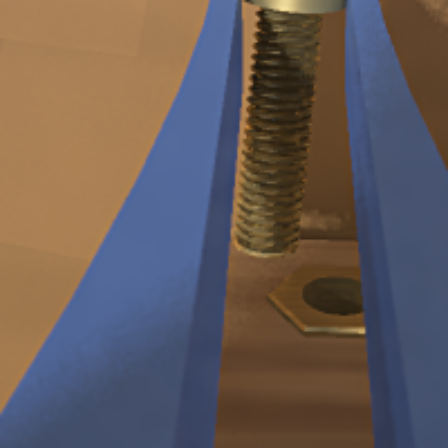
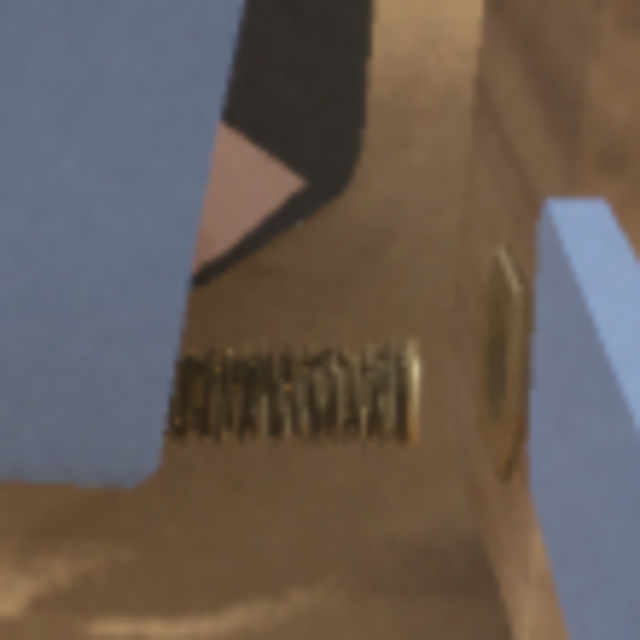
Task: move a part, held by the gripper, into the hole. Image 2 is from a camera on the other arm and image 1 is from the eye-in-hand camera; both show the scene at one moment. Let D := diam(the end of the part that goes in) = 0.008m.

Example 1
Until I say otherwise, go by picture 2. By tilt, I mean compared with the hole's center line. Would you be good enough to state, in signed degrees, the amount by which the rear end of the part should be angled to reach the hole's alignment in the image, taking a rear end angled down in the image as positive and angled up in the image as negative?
-2°

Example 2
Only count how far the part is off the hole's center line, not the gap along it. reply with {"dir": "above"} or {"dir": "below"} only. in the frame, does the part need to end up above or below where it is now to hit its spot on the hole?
{"dir": "above"}

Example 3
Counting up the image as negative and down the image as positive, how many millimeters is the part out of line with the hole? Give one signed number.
+2.3 mm

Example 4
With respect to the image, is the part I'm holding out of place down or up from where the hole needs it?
down

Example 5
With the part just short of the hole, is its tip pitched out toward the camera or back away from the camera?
Out toward the camera

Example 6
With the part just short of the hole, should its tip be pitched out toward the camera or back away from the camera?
Back away from the camera

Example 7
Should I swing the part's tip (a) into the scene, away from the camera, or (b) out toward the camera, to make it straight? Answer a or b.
a

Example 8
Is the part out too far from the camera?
No

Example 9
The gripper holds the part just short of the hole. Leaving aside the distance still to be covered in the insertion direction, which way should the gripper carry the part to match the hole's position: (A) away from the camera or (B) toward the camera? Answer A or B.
A
